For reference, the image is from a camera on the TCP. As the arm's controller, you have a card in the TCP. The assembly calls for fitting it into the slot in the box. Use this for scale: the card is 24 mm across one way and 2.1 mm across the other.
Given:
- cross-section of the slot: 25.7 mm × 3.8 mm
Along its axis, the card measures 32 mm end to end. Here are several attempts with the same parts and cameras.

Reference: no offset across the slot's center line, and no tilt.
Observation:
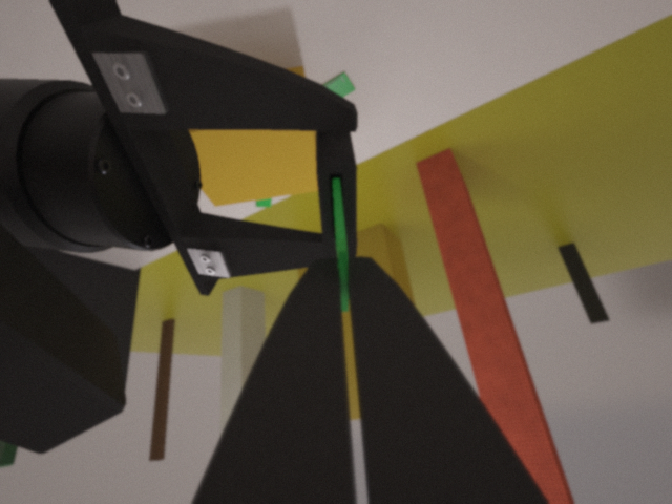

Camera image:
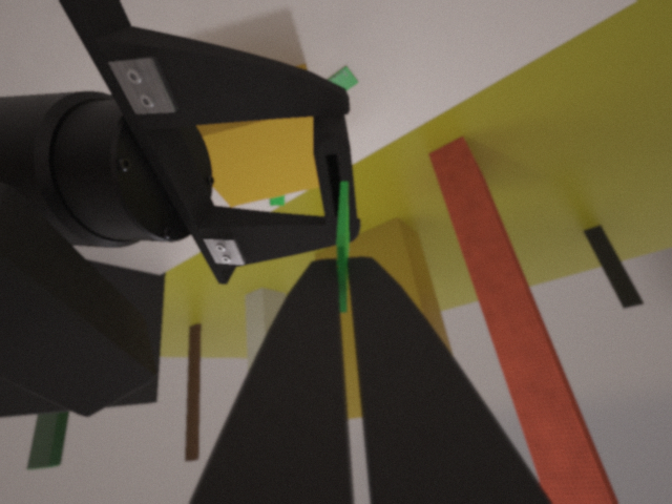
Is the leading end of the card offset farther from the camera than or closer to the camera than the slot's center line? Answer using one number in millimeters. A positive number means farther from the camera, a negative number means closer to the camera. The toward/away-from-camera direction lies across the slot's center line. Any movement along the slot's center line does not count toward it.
2.4
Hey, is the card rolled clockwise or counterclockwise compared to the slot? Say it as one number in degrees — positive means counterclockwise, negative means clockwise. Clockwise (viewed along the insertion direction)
-5
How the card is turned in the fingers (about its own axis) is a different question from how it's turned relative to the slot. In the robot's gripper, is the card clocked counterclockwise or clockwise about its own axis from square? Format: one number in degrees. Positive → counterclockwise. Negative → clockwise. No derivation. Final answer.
0
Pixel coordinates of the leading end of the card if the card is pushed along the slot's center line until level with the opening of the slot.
(342, 192)

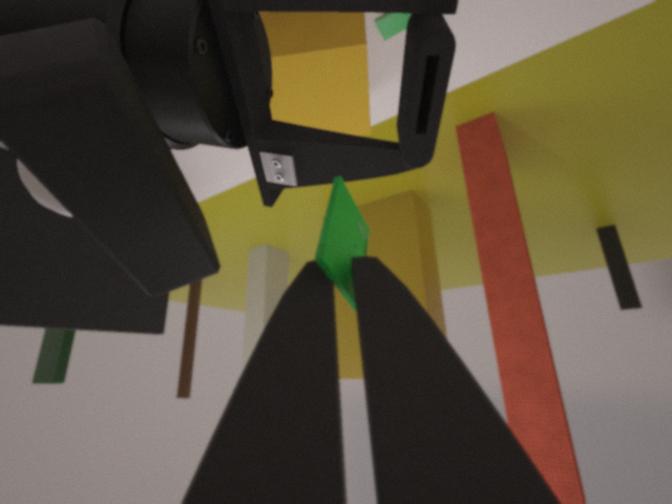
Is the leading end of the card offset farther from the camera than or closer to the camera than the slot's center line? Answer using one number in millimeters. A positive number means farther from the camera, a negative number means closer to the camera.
15.9
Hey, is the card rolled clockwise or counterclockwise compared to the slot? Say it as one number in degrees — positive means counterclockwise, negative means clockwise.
23
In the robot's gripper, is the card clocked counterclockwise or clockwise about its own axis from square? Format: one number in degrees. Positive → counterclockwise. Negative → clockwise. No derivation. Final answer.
23
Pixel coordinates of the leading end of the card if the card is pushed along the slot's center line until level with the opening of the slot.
(354, 152)

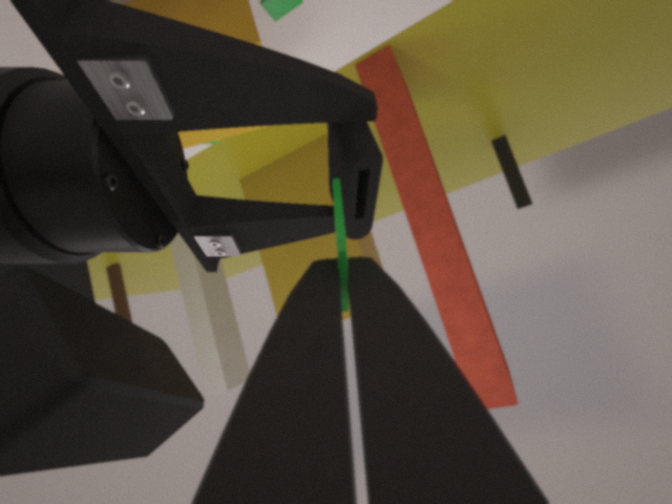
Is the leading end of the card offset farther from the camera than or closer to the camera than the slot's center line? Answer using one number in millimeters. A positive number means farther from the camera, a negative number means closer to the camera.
-5.2
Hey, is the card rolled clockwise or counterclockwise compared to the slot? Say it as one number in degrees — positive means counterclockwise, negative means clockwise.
0
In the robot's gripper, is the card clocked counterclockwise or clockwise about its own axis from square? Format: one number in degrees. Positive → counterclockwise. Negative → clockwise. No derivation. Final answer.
0
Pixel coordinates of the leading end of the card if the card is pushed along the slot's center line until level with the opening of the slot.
(333, 197)
